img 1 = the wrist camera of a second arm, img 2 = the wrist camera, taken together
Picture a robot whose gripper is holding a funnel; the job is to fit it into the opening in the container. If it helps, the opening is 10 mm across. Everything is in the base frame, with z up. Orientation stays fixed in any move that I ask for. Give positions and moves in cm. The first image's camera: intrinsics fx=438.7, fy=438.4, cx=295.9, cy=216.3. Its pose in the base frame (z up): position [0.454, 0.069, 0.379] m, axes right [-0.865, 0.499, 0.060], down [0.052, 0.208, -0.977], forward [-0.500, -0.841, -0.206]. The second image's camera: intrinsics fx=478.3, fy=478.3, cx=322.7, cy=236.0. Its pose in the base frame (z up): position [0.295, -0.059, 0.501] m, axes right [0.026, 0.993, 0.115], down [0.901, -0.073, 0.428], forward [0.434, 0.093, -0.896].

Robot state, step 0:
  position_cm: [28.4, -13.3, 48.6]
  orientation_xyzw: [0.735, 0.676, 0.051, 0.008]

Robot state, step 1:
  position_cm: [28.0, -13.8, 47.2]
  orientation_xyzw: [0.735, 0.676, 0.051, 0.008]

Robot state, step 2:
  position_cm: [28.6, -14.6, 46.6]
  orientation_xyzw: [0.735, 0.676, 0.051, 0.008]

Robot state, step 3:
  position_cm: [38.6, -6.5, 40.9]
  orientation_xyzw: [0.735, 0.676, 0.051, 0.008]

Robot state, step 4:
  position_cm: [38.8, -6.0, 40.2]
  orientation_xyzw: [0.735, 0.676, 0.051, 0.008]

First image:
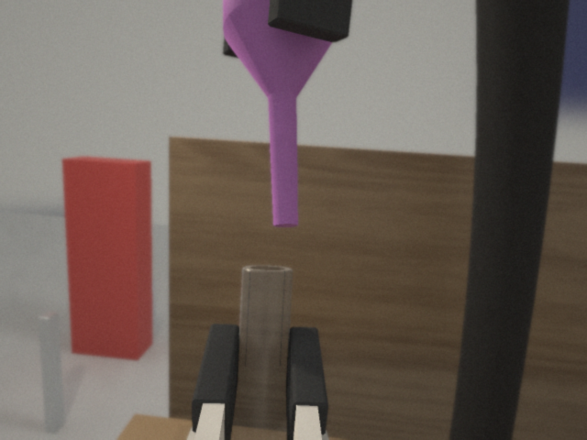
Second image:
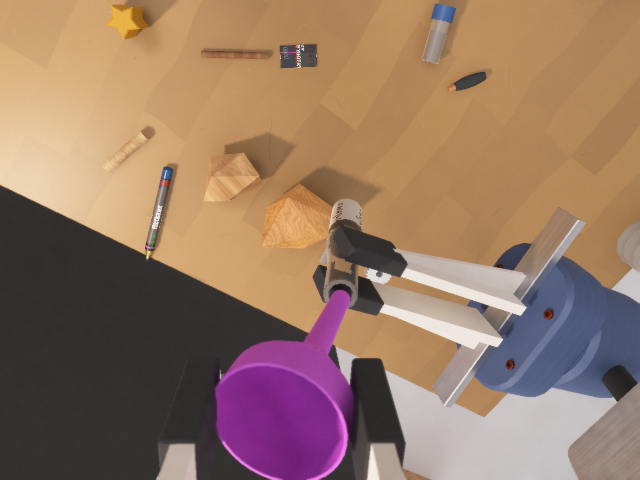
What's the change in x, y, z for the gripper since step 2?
[10.2, 8.6, -6.4]

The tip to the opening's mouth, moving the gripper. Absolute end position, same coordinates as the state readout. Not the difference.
[39.4, -5.8, 39.0]
